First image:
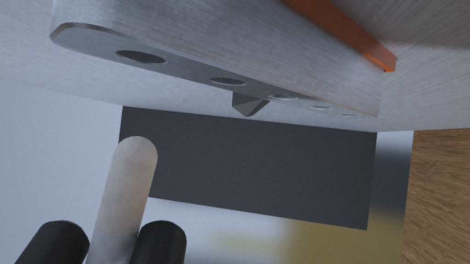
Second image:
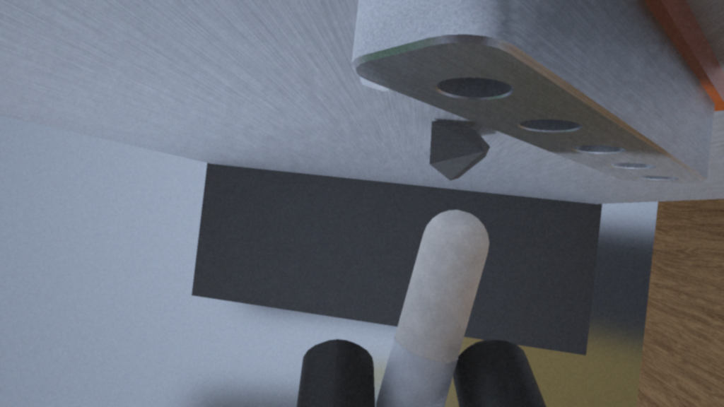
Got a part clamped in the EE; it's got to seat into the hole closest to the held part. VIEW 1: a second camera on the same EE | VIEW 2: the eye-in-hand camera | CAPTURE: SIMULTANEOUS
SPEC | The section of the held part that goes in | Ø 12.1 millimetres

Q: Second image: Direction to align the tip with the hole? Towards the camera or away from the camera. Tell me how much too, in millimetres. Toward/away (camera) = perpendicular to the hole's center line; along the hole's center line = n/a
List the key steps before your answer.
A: The second image: tip at (463, 211), hole at (473, 89)
The first image: tip at (141, 137), hole at (142, 58)
Let g be the gap along the axis, d the offset away from the second image's camera, and s the offset to the right in the second image
s ≈ 0.7 mm
In the second image it looks 21.9 mm out along the axis: 0.96 g + 0.28 d = 21.9
In the first image it looks 2.2 mm across the axis (right is positive): 0.55 d + 0.84 s = 2.2
Solving: g = 22.0 mm, d = 2.9 mm
So: 2.9 mm towards

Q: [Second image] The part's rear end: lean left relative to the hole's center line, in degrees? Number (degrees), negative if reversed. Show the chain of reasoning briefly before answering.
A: Tip at (463, 211)
30 mm back along its center line: (420, 364)
If it were straight, that would be at (446, 372)
The difference has a component of 26.1 px left
At about 5.5 px/mm, that's 26.1 / 5.5 = 4.7 mm
Its rear end leans asin(4.7 / 30) = 9° that way, so its tip points right
So: 9

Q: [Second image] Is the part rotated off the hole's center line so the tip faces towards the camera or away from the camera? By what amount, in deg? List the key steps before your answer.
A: If it were straight, the part would be seen about 89° from end-on
It's seen about 90° from end-on
Its rear end leans 90 - 89 = 1° away from the camera, so its tip points towards the camera
So: 1° towards
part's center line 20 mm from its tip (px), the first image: (123, 203)
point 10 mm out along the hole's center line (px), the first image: (137, 93)
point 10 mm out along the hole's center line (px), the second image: (467, 144)
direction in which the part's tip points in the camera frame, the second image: [0.26, -0.96, -0.04]
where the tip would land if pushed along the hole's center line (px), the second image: (476, 94)
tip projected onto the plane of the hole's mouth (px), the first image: (149, 61)

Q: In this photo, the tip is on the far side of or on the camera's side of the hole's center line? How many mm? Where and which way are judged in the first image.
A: 2.2 mm to the far side

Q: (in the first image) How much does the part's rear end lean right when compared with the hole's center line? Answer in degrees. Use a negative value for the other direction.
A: -7
